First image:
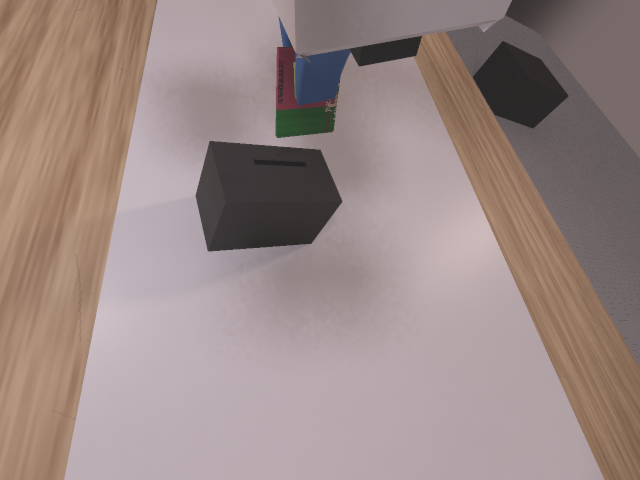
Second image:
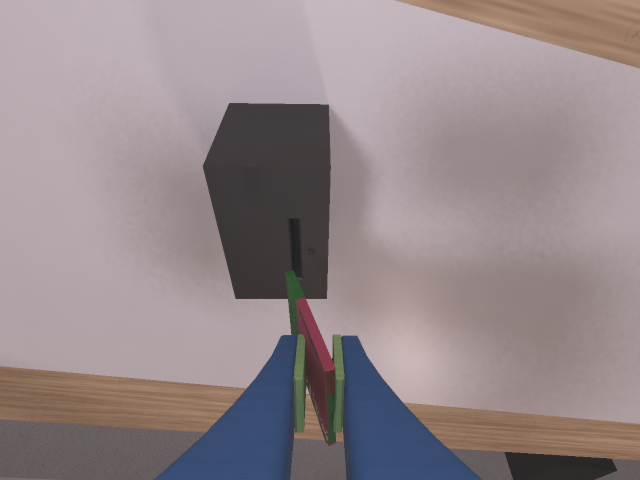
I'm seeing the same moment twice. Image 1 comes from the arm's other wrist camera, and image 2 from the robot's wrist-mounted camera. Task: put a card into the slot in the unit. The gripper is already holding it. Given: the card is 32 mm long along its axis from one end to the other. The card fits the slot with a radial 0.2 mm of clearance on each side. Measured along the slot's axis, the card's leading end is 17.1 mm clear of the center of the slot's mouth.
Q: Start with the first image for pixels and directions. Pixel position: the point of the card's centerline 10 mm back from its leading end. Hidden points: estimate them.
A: (306, 109)

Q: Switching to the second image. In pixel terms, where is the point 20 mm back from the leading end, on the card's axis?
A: (313, 364)

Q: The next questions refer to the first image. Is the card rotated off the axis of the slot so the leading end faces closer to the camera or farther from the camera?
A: closer

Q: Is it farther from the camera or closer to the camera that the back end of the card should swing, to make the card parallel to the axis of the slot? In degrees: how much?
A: 7° closer

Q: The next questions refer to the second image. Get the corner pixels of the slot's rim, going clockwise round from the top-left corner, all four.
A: (289, 219), (298, 219), (301, 278), (293, 278)

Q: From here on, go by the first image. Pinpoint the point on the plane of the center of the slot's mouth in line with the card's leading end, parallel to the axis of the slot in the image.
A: (290, 163)

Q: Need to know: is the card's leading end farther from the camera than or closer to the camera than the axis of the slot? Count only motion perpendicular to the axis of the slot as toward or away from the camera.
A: farther

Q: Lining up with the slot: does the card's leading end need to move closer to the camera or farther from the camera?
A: closer

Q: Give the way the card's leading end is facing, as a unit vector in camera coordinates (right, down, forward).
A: [-0.11, 0.73, 0.67]

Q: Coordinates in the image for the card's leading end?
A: (305, 134)

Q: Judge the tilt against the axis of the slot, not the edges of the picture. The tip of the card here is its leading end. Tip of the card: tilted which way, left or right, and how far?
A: 21° to the right

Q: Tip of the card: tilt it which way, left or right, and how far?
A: 21° to the left

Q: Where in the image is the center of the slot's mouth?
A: (282, 162)

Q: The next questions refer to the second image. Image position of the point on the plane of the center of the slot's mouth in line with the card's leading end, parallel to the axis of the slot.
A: (295, 260)

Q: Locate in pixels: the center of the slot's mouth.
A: (295, 251)

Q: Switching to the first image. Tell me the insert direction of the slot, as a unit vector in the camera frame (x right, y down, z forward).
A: [-0.42, 0.53, 0.74]

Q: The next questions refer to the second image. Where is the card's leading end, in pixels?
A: (292, 307)

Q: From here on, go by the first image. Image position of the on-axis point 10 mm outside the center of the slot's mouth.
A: (290, 145)
